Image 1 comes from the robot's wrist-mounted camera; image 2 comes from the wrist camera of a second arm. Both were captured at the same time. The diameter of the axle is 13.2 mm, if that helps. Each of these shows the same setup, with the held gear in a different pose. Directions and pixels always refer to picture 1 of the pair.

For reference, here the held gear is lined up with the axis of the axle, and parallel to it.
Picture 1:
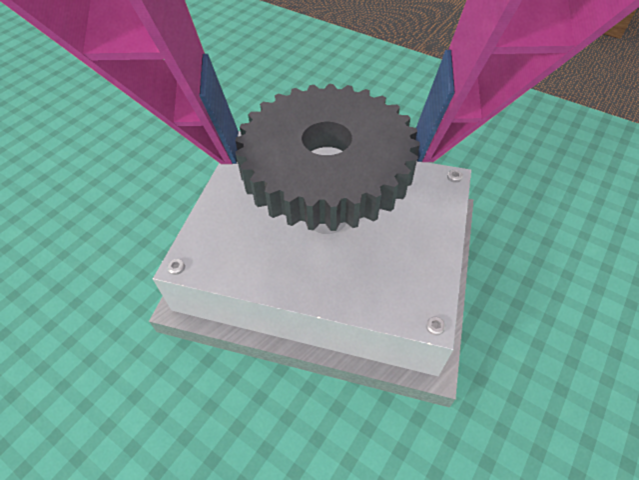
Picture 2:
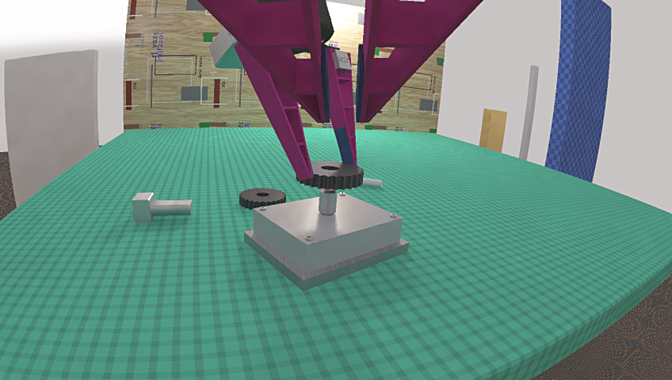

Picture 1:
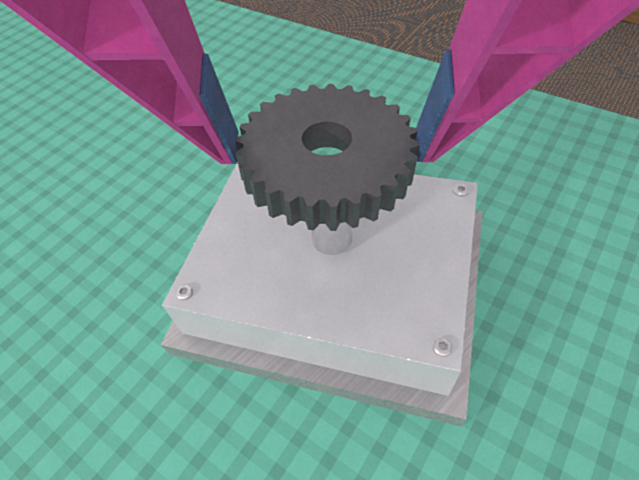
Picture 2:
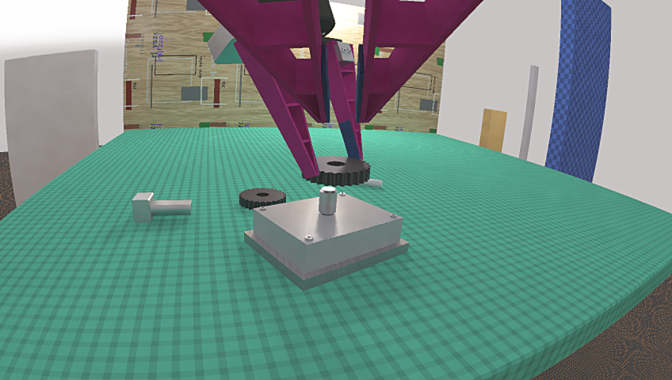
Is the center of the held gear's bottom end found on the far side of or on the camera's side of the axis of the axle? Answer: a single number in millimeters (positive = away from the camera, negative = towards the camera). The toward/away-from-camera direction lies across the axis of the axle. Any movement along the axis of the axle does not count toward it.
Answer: 5
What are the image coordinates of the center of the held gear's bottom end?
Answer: (327, 163)
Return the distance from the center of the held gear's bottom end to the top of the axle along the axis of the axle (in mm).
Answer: 11 mm

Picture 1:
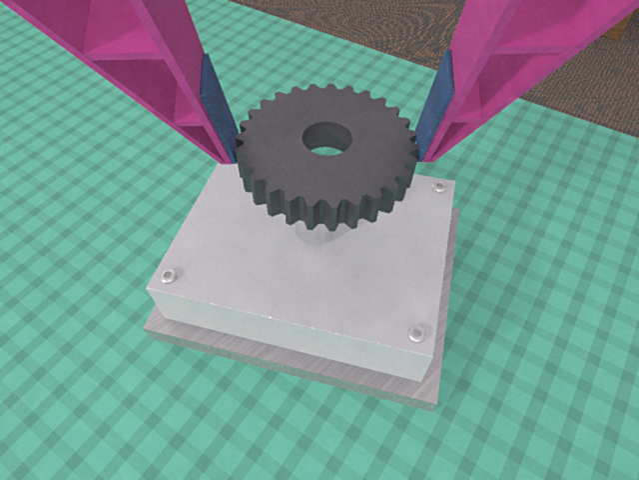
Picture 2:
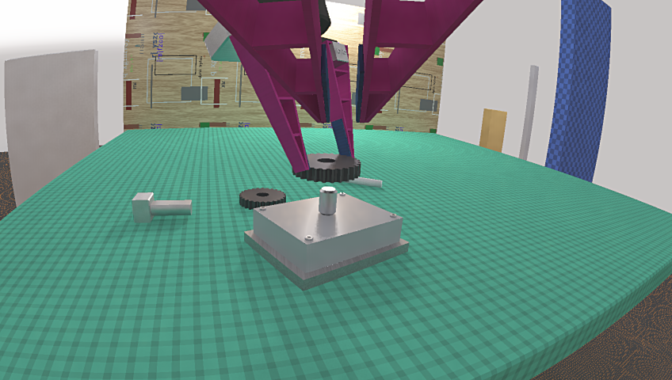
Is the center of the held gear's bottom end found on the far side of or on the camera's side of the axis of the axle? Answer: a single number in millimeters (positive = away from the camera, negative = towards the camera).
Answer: 0
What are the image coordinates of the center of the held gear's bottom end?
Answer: (326, 163)
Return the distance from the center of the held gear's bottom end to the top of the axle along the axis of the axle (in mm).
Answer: 13 mm

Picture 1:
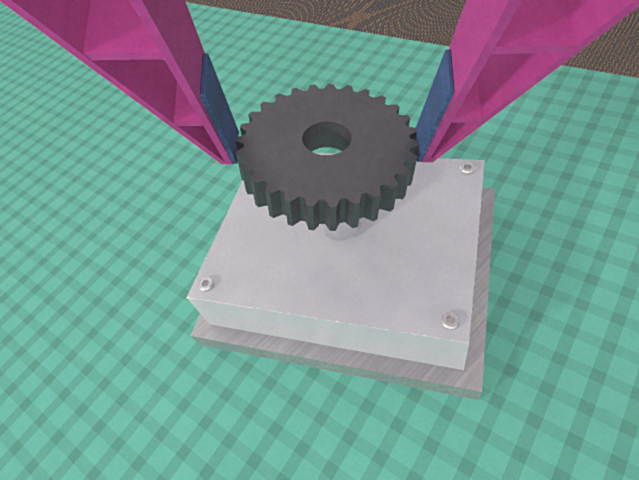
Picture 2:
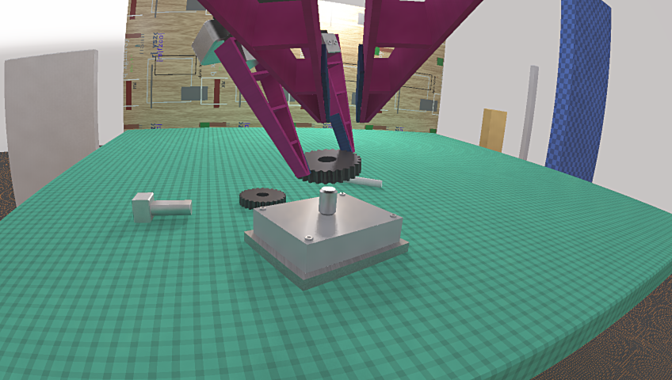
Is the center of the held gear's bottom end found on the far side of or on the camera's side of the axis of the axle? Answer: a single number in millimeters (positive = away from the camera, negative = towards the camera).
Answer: -2
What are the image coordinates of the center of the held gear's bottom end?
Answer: (327, 163)
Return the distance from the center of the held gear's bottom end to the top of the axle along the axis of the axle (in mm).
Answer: 13 mm

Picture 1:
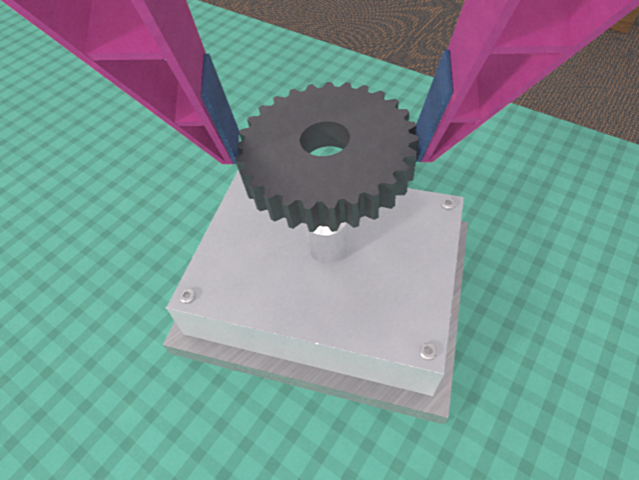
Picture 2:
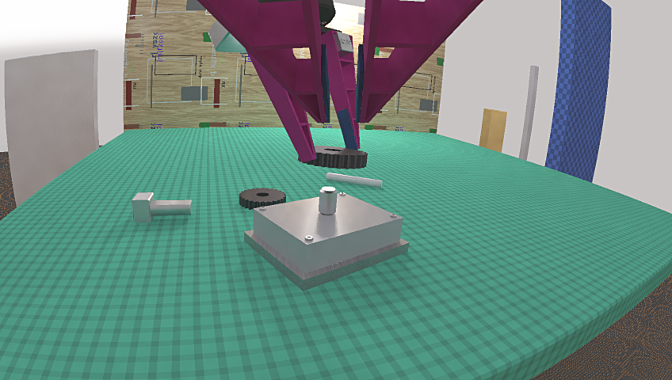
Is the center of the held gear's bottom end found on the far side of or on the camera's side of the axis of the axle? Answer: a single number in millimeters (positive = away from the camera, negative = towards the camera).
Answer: 2
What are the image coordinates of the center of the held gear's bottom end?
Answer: (327, 163)
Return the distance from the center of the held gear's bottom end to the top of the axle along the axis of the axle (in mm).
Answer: 20 mm
